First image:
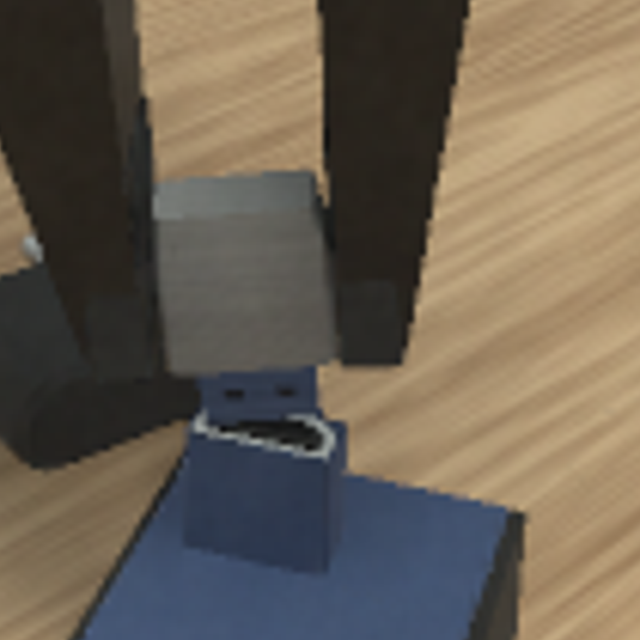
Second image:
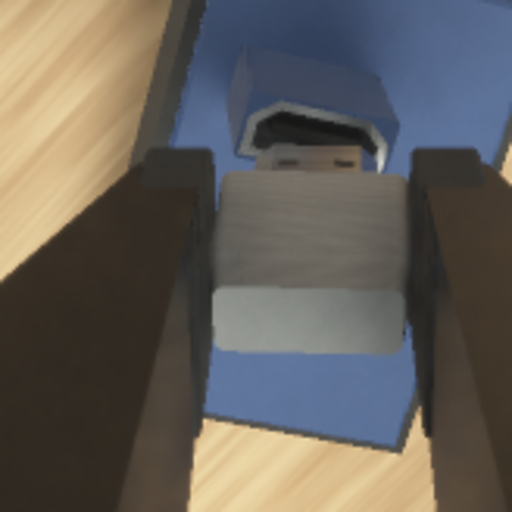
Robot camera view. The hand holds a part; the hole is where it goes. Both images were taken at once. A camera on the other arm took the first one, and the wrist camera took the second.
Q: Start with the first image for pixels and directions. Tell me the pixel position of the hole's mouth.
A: (266, 427)

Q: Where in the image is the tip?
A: (264, 409)

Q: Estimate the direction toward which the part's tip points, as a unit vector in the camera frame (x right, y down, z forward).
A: [0.11, 0.91, 0.40]

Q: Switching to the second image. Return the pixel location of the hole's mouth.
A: (317, 139)

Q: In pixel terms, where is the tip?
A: (317, 161)

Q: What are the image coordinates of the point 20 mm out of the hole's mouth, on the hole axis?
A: (338, 213)

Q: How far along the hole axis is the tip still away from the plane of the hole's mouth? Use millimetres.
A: 3.4 mm

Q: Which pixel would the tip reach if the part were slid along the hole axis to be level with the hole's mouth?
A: (313, 149)

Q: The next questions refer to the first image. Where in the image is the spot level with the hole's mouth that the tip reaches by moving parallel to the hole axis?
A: (263, 433)

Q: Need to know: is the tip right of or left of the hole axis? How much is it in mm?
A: 0.4 mm left

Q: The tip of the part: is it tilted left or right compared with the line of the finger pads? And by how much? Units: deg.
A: 1.8° right

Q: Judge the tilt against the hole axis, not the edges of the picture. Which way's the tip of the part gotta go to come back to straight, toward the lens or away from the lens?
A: Toward

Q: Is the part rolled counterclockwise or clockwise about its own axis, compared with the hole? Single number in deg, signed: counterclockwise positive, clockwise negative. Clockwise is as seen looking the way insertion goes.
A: 15.8

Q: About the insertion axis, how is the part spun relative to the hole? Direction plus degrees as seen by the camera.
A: CCW 15.8°

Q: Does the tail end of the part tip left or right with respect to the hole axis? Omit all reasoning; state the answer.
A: left

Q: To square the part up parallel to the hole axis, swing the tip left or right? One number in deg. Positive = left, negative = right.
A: 8.0

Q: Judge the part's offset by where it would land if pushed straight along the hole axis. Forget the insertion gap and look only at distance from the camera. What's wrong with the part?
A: Too close to the camera.

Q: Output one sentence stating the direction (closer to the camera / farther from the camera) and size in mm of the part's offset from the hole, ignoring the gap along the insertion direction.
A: The part is 1.2 mm closer to the camera.
